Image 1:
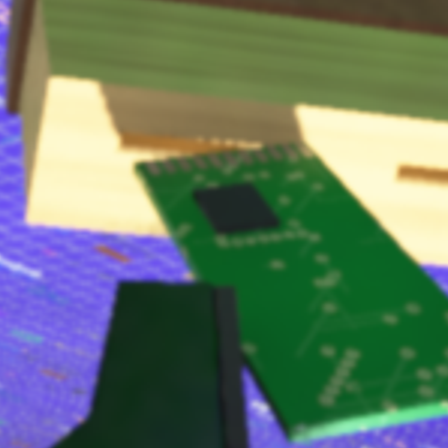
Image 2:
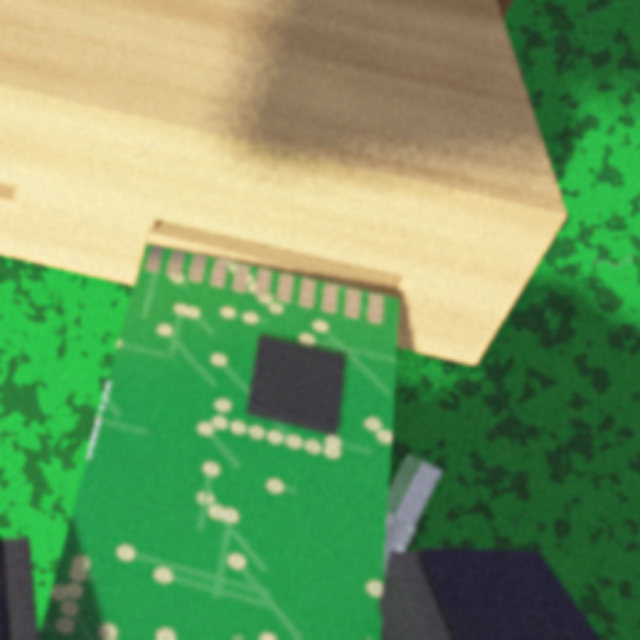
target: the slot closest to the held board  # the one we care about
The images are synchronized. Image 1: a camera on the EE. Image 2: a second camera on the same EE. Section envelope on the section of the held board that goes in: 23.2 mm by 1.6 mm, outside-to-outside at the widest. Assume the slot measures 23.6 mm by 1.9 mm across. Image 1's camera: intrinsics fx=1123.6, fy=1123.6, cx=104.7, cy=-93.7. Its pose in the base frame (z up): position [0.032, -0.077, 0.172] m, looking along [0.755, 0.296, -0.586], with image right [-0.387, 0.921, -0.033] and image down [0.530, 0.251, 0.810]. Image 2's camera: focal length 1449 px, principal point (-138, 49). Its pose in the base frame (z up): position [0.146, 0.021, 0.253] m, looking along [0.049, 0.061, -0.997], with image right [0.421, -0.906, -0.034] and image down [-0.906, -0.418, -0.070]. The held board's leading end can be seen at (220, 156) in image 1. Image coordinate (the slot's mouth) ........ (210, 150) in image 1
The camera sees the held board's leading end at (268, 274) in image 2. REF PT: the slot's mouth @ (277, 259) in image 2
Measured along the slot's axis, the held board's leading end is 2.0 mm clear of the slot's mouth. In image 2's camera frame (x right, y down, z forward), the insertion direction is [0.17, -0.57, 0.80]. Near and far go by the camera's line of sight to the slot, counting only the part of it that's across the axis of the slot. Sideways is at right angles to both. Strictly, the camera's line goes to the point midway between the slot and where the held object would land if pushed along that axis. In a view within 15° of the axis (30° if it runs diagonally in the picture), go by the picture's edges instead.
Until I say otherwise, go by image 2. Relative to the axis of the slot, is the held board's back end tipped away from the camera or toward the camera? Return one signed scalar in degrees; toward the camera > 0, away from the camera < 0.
3
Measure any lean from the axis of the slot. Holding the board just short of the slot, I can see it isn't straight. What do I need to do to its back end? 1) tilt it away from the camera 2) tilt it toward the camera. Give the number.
1
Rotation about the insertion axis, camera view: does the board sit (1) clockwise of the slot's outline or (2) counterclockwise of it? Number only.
2
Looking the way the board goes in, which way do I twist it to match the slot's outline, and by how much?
Clockwise, 9°
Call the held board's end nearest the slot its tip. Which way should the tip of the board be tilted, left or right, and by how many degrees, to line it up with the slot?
Left, 9 degrees
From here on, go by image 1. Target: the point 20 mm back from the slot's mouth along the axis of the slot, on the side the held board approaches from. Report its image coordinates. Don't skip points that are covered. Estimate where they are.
(244, 234)
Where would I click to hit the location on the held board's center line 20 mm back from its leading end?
(284, 241)
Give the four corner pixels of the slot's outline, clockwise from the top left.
(121, 133), (300, 154), (297, 167), (118, 147)
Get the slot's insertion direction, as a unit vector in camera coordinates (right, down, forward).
[-0.10, -0.25, 0.96]
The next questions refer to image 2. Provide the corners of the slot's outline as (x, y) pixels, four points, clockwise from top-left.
(157, 223), (404, 280), (397, 295), (152, 237)
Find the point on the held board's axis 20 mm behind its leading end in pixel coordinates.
(242, 433)
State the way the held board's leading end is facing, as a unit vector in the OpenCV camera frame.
[0.33, -0.54, 0.78]
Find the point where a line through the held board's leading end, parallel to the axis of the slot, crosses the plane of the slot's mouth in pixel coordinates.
(267, 260)
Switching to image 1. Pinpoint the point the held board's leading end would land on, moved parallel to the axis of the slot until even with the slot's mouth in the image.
(217, 148)
